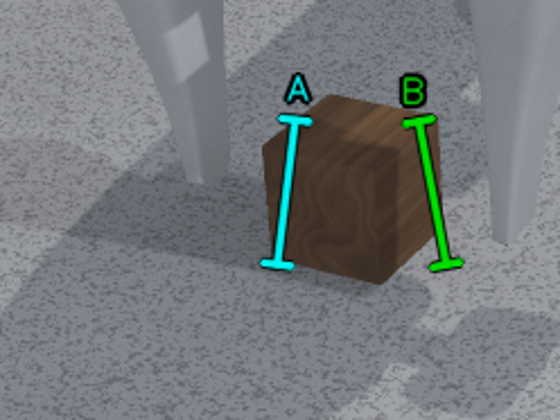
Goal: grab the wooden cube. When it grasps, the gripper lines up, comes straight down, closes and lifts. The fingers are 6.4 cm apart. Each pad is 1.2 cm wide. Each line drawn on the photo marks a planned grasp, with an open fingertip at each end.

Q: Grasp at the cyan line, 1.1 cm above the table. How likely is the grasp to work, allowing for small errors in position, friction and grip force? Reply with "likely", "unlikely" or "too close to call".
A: unlikely
